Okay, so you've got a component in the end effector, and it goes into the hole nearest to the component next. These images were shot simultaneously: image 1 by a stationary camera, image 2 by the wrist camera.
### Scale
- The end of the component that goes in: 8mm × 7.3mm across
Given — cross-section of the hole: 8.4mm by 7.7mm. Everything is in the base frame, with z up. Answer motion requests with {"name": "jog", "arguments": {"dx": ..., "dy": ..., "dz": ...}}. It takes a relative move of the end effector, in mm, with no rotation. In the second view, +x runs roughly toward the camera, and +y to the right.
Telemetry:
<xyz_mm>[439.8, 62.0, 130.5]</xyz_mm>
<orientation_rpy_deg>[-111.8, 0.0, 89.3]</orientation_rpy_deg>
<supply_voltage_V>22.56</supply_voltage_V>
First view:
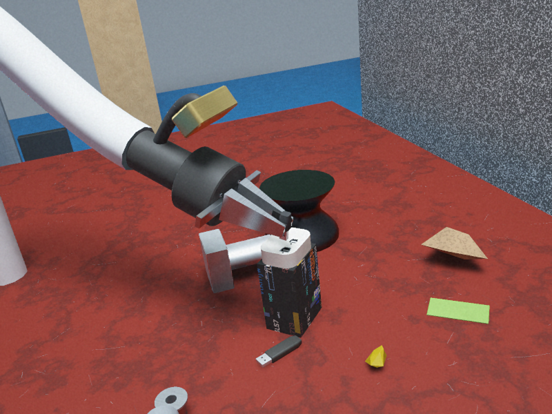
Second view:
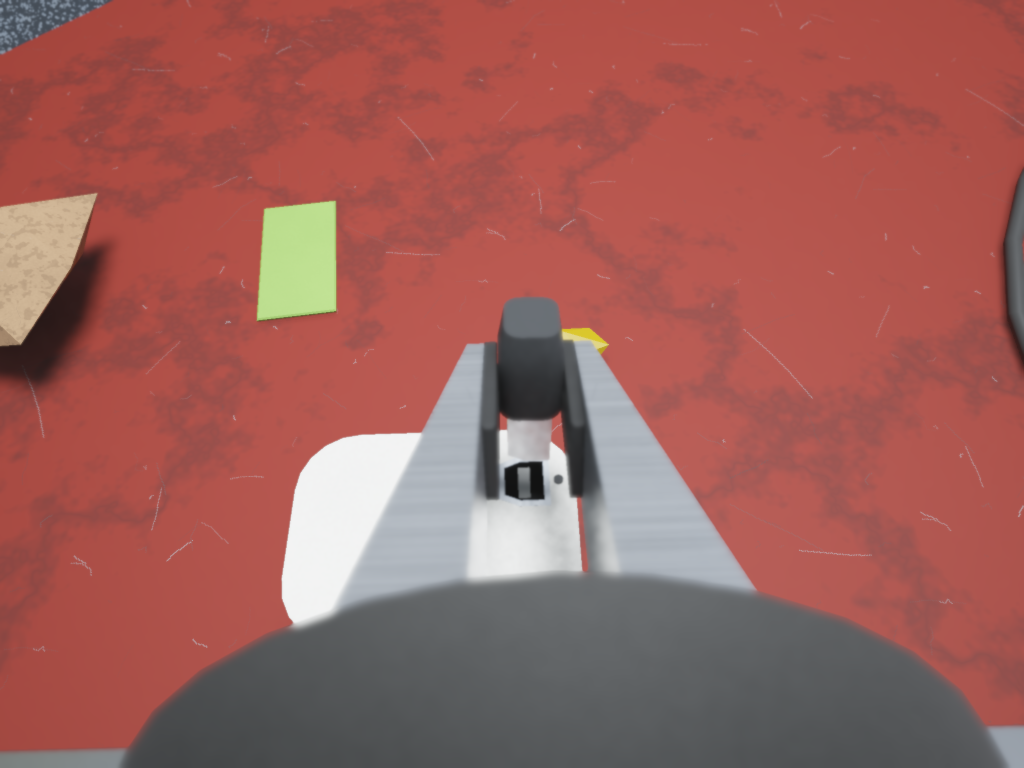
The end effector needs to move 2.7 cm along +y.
{"name": "jog", "arguments": {"dx": 0.0, "dy": 27.0, "dz": 0.0}}

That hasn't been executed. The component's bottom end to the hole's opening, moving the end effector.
{"name": "jog", "arguments": {"dx": 0.4, "dy": -0.8, "dz": -14.2}}
